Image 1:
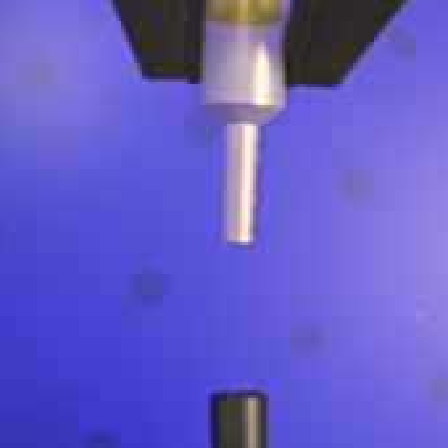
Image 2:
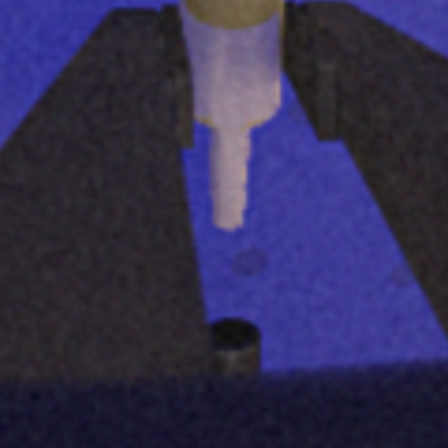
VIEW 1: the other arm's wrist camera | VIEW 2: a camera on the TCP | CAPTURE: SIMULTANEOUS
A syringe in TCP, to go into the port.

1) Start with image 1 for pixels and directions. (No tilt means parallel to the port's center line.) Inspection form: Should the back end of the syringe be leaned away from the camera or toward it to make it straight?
The back end should be leaned 9° away from the camera.
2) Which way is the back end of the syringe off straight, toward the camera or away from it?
Toward the camera, by 9°.
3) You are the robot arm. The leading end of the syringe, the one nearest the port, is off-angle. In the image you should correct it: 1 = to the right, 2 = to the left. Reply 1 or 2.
1
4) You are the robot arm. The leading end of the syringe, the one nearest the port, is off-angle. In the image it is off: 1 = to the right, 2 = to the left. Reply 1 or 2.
2
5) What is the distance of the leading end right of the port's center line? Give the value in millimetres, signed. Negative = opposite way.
0.2
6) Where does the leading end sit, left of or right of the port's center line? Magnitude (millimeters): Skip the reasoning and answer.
right, 0.2 mm
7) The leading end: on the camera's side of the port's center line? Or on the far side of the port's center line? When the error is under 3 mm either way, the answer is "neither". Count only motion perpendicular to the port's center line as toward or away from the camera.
camera's side
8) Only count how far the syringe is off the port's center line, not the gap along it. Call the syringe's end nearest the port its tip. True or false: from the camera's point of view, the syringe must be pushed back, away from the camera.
True
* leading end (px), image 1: x=237, y=241
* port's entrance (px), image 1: x=238, y=393
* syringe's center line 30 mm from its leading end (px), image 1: x=243, y=53
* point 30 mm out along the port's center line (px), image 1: x=235, y=210
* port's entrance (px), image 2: x=231, y=334
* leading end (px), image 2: x=227, y=218
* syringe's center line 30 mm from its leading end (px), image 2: x=231, y=42
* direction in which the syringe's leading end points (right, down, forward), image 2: [0.03, 0.82, 0.57]
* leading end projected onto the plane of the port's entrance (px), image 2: x=232, y=350
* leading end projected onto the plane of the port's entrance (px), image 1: x=239, y=395
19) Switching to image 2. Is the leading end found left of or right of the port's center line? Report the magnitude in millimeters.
right, 0.2 mm
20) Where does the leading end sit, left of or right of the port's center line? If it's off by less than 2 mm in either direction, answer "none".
none
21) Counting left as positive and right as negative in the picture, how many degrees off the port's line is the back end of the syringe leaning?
-3°
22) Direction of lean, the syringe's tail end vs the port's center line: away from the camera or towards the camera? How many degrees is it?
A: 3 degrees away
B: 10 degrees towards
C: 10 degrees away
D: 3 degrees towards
B
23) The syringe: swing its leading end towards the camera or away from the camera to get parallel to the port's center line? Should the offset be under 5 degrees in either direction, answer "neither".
towards
